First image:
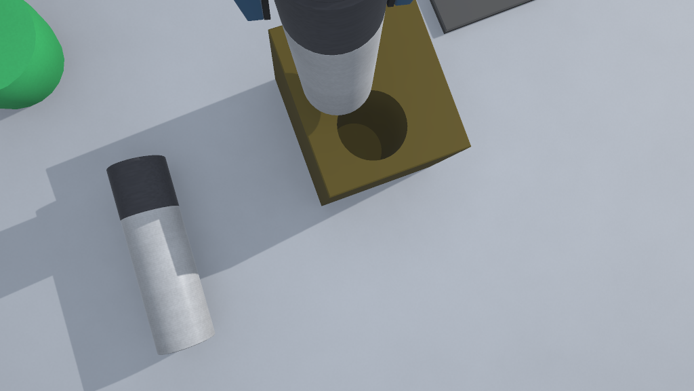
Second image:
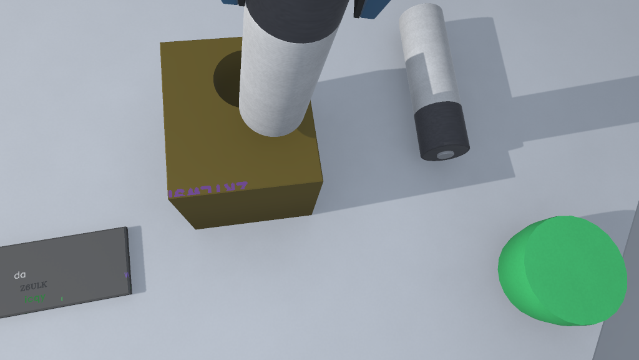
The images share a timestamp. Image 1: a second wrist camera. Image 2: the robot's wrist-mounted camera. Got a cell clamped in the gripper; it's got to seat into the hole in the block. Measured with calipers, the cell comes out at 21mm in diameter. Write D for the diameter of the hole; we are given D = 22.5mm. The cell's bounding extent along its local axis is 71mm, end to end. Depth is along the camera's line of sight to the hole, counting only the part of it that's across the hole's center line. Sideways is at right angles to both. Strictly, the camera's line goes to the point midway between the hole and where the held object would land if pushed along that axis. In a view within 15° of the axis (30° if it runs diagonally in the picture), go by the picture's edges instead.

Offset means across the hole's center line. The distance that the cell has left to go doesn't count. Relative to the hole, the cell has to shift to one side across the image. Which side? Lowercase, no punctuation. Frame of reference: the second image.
left
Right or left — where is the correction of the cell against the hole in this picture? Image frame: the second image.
Left
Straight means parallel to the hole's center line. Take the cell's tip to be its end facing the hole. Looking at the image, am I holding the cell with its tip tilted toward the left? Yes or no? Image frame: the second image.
Yes
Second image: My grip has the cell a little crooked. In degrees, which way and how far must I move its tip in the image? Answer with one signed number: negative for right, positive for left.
-5.9°
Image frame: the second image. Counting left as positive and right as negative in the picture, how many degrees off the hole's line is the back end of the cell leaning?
-5.9°
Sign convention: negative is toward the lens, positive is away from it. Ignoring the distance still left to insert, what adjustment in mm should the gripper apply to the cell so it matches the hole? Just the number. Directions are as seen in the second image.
14.6
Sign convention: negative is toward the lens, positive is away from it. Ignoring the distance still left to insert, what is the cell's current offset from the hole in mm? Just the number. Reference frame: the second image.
-14.6
